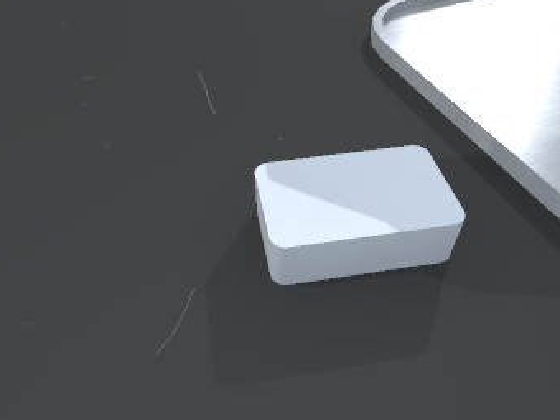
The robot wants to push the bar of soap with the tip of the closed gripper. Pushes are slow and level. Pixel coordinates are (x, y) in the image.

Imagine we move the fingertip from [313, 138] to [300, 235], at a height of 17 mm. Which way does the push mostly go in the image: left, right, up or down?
down

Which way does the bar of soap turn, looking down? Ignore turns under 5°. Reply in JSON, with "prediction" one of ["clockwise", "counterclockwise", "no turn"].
{"prediction": "counterclockwise"}
